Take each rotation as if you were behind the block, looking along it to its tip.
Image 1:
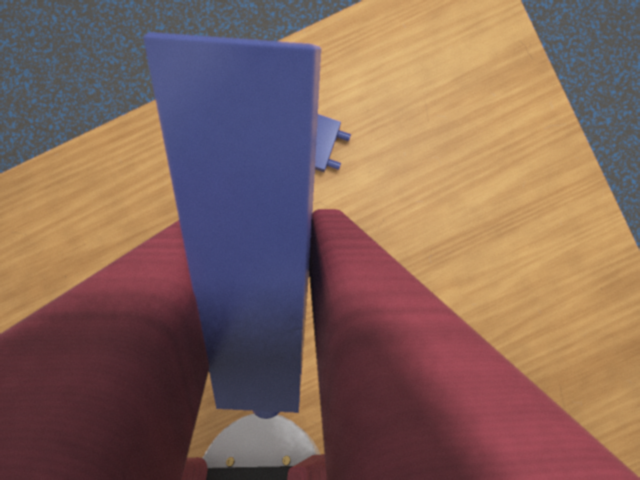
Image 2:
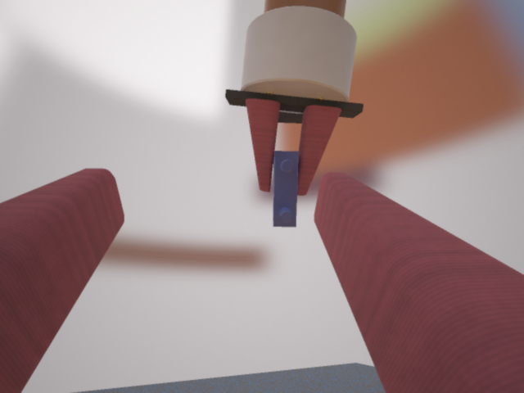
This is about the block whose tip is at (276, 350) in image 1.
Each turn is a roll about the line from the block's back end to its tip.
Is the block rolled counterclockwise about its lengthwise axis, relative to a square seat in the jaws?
no
